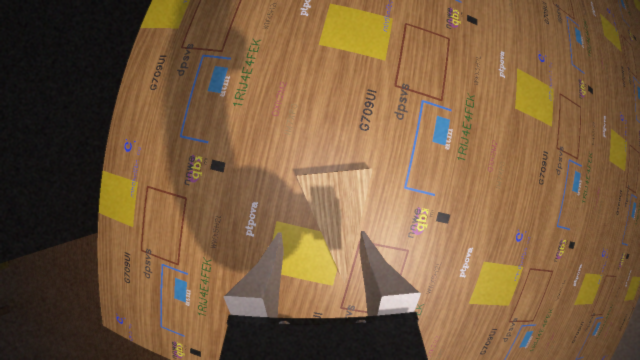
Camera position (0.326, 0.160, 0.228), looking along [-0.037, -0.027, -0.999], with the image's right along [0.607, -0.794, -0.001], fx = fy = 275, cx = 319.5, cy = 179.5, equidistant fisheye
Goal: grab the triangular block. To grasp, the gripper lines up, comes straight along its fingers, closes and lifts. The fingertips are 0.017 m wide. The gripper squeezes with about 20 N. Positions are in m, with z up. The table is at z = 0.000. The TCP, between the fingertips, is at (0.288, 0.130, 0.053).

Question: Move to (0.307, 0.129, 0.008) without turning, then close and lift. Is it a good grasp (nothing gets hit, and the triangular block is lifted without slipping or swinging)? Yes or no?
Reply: Yes

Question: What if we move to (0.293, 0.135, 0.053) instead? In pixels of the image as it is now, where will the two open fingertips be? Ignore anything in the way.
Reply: (281, 232) and (359, 231)

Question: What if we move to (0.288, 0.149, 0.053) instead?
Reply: (260, 224) and (338, 224)
